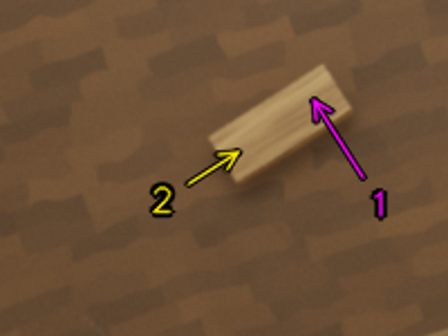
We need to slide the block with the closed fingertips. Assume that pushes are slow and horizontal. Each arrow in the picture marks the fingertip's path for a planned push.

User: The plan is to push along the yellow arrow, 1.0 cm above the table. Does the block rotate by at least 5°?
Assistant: No
